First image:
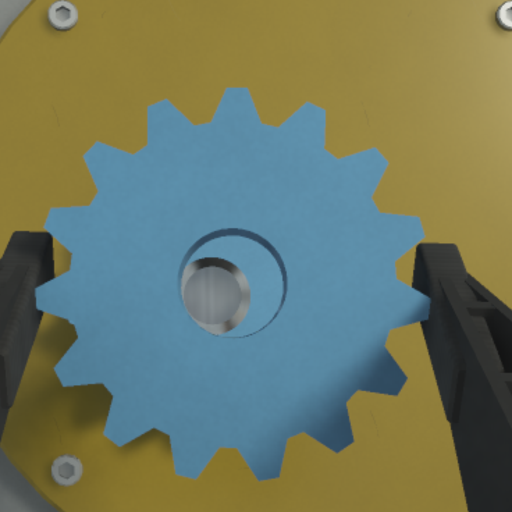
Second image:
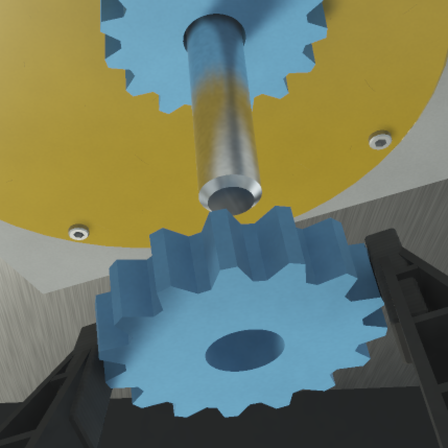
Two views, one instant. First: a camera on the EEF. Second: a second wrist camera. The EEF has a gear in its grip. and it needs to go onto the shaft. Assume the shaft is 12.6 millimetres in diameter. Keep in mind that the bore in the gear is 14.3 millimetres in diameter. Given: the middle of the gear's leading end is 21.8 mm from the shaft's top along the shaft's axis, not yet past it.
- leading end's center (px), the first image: (232, 286)
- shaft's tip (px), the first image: (212, 295)
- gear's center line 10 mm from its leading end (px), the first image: (232, 283)
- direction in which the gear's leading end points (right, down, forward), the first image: [0.03, 0.06, 1.00]
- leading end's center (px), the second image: (234, 297)
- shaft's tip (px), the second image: (231, 201)
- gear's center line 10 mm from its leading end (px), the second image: (243, 343)
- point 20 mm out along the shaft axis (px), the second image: (239, 287)
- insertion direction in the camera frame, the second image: [-0.07, -0.85, 0.51]
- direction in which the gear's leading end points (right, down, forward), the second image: [-0.14, -0.82, 0.55]
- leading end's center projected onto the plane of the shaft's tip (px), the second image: (225, 203)
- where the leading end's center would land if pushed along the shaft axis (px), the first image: (220, 294)
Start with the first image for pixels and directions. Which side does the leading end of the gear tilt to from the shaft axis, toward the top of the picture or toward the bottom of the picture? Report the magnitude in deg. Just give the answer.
up, 1°
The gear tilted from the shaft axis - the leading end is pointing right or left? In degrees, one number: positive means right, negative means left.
5
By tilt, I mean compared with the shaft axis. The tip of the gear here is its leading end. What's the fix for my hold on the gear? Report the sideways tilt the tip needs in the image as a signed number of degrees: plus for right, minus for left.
-5°
